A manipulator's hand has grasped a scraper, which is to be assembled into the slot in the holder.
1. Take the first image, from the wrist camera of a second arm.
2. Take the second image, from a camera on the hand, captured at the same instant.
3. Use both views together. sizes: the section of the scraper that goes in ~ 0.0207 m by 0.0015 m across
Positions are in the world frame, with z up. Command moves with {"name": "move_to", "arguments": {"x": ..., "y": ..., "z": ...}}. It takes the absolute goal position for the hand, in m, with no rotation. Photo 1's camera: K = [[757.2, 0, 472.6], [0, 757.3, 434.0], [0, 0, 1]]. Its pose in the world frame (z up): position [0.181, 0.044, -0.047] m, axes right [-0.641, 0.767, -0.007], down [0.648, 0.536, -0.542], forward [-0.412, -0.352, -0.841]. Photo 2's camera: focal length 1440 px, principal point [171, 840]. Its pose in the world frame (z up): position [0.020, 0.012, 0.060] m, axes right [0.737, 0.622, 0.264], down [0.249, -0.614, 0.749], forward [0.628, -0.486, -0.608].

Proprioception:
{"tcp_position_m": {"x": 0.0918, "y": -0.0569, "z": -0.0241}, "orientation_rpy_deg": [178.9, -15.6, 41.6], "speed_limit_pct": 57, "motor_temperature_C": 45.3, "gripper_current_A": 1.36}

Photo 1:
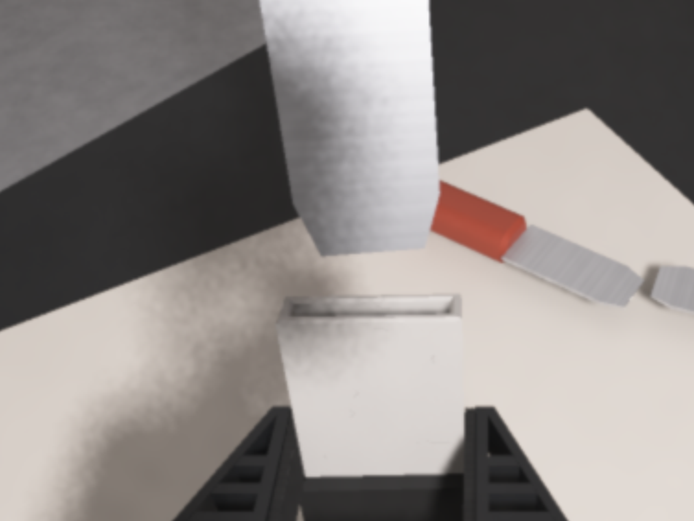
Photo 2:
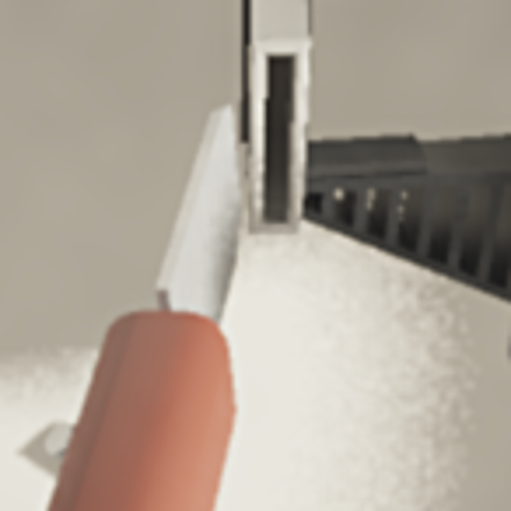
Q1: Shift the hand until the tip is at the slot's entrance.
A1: {"name": "move_to", "arguments": {"x": 0.0977, "y": -0.0523, "z": -0.0278}}

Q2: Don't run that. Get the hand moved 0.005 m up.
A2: {"name": "move_to", "arguments": {"x": 0.0918, "y": -0.0569, "z": -0.0191}}

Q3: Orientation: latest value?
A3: [178.9, -15.6, 41.6]
